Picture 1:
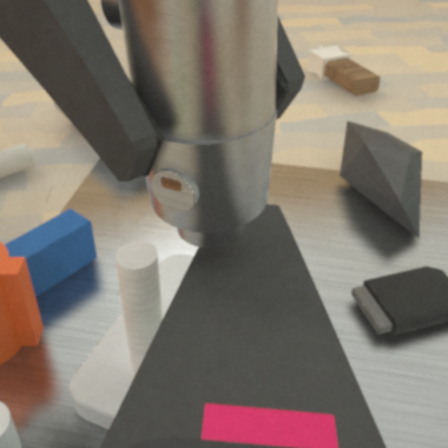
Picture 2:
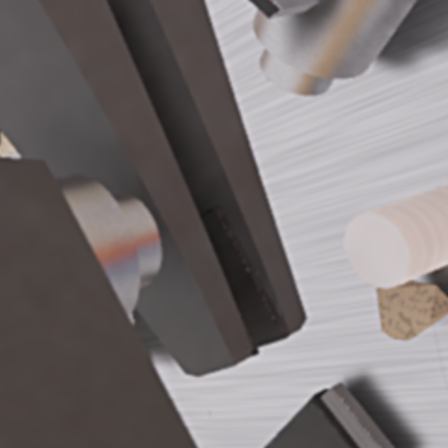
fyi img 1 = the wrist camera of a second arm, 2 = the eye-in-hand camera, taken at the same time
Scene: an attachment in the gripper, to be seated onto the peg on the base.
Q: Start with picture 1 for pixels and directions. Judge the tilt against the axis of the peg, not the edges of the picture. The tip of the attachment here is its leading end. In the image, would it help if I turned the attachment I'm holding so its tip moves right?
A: No
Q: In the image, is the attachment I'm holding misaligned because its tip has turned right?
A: Yes
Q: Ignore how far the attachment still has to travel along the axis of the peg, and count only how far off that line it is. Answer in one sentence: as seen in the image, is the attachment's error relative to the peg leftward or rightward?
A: Its error is rightward.
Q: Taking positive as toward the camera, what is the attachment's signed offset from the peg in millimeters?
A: +22.9 mm
